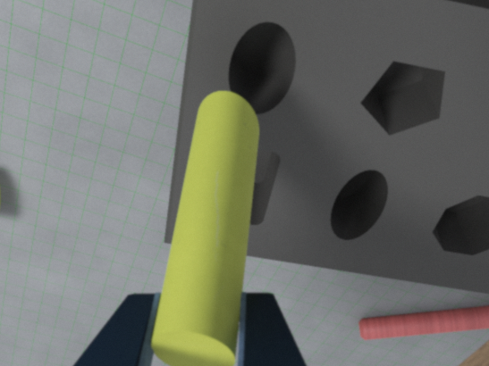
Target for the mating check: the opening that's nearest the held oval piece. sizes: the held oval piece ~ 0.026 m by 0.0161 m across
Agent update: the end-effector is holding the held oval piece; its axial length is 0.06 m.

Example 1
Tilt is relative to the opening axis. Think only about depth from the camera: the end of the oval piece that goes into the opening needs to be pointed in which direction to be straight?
Away from the camera

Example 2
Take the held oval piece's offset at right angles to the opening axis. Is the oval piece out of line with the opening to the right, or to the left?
left

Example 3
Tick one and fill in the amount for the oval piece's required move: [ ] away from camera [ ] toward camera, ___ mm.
Toward camera, 7.7 mm

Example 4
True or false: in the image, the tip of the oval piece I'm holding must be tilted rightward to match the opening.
False

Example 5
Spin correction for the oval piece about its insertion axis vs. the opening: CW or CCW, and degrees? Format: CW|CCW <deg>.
CW 12.6

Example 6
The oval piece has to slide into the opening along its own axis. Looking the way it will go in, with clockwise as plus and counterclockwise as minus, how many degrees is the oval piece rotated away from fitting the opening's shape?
-12.6°
